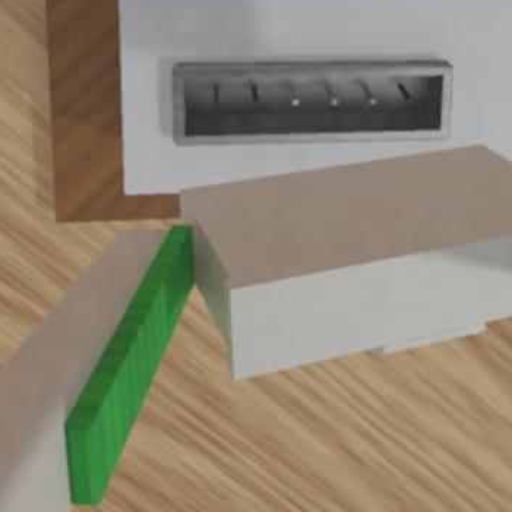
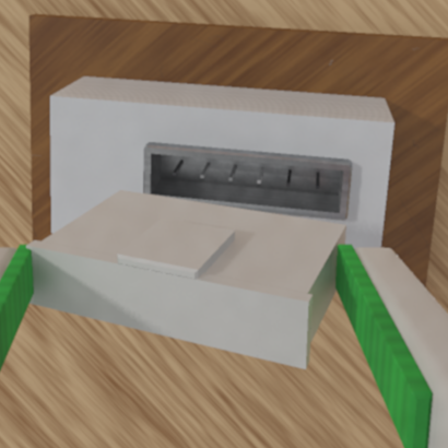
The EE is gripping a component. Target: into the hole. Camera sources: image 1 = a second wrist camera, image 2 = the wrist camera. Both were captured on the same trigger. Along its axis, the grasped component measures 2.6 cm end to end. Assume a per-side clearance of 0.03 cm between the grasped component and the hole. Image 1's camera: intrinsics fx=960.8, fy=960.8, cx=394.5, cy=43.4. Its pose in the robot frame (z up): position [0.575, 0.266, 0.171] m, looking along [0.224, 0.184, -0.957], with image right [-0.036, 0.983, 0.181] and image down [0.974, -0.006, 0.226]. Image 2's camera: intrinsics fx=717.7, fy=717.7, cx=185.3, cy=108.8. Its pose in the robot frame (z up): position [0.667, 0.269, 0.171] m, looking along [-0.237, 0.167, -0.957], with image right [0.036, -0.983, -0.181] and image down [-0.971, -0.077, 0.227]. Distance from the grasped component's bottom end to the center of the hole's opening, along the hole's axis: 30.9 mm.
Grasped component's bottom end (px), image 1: [340, 197]
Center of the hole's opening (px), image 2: [243, 182]
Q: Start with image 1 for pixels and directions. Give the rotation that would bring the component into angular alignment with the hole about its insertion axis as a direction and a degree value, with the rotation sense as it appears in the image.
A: clockwise 2 deg
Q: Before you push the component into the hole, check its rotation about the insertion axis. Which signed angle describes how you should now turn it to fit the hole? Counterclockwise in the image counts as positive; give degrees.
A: -2°
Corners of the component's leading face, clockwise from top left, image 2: [121, 189], [346, 224], [343, 275], [122, 235]
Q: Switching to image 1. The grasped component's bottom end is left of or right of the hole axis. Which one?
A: Left
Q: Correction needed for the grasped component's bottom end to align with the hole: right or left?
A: Right
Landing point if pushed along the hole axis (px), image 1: [314, 120]
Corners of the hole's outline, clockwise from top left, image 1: [183, 78], [443, 74], [441, 130], [184, 136]
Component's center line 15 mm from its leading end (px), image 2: [190, 267]
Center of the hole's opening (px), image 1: [316, 105]
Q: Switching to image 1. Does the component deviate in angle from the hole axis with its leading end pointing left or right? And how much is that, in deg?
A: 13° left
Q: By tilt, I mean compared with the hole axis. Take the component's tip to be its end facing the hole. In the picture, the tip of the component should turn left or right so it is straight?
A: right
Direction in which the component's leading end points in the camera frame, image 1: [-0.40, -0.21, 0.89]
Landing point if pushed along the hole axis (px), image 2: [245, 171]
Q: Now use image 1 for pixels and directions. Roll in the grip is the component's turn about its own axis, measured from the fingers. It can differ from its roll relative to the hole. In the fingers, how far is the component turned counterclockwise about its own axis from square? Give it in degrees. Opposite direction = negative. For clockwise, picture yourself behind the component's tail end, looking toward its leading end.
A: 0
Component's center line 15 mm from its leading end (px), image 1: [388, 245]
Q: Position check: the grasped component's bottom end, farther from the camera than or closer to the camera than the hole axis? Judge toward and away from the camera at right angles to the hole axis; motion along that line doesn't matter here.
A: Farther
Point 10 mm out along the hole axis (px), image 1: [323, 125]
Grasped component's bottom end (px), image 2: [226, 230]
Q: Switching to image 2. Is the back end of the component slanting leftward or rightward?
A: It slants leftward.
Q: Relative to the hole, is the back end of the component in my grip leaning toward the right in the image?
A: No
